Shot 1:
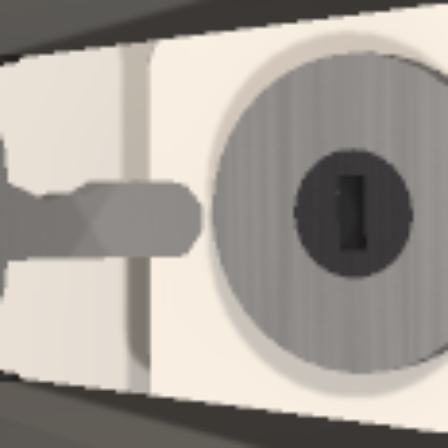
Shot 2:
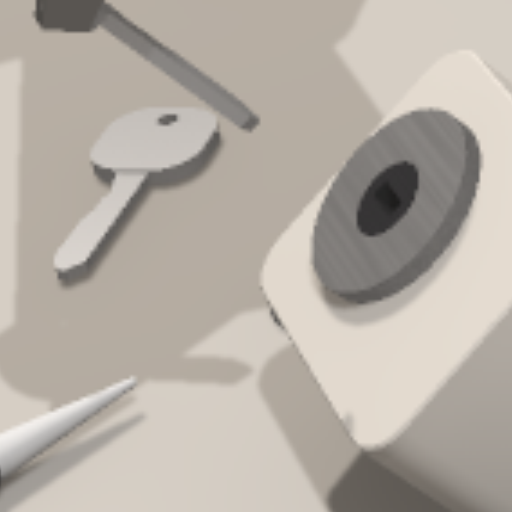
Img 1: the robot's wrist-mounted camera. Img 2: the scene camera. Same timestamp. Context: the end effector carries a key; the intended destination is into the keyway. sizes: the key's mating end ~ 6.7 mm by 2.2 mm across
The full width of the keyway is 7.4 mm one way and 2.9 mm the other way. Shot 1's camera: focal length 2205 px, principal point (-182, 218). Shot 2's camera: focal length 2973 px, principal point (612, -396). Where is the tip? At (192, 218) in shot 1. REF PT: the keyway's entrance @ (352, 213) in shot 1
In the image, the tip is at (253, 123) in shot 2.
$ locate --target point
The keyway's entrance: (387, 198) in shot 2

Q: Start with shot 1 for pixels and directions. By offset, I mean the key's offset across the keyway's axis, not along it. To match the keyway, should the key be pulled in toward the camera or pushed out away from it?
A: Pulled in
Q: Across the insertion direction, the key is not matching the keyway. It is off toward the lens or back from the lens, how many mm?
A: Back from the lens, 3 mm.
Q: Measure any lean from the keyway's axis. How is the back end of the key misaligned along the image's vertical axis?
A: Tilted up
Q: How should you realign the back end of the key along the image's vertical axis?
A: Tilt it down
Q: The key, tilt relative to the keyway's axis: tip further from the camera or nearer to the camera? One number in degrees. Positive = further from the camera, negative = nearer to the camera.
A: 0
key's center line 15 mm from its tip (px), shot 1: (102, 218)
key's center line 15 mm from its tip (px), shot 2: (179, 69)
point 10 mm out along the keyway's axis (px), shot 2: (342, 165)
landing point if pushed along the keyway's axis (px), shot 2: (373, 211)
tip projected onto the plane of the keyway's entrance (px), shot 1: (325, 207)
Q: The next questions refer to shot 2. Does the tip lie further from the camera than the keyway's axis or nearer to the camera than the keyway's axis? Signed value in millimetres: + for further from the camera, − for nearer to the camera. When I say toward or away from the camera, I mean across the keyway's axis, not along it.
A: 1
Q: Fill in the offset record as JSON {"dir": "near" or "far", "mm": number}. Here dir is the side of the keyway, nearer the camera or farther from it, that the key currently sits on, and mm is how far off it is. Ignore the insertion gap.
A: {"dir": "far", "mm": 1}
